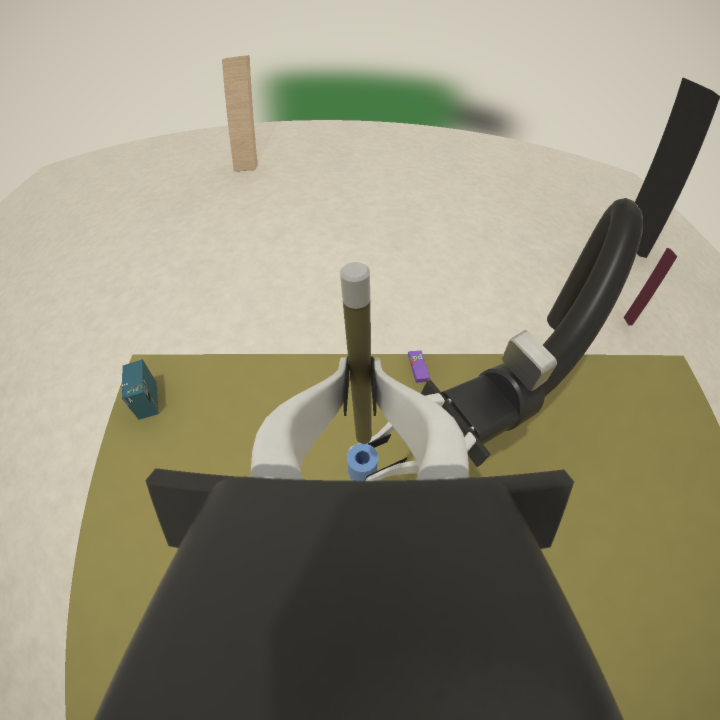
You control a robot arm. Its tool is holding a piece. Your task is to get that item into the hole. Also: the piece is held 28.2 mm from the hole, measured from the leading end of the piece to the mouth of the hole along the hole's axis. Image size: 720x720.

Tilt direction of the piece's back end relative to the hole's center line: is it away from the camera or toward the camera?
toward

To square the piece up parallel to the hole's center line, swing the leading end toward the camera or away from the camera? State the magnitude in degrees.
2° toward

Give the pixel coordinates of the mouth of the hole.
(362, 457)

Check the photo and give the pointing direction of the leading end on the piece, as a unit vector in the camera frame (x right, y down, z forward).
[0.03, 0.58, 0.81]

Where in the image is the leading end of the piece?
(364, 444)

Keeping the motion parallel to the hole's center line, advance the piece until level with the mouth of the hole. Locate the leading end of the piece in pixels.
(363, 459)

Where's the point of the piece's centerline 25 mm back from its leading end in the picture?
(363, 428)

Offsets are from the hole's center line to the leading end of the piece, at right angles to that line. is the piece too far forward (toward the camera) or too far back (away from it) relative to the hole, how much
too far forward, 2 mm

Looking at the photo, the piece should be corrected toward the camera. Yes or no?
No
